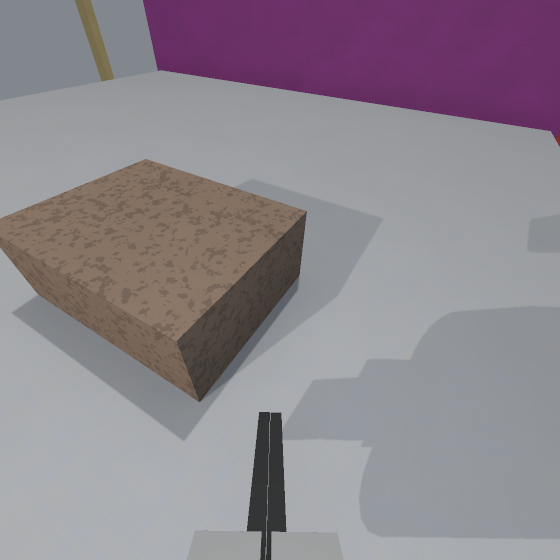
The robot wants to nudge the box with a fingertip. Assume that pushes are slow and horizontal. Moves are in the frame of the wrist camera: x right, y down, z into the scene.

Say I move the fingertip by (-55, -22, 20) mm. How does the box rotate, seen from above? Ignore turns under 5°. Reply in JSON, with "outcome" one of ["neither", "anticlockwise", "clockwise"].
{"outcome": "clockwise"}

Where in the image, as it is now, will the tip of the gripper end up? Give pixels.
(157, 364)

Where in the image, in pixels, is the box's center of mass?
(166, 254)

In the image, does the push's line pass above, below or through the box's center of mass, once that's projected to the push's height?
Below it
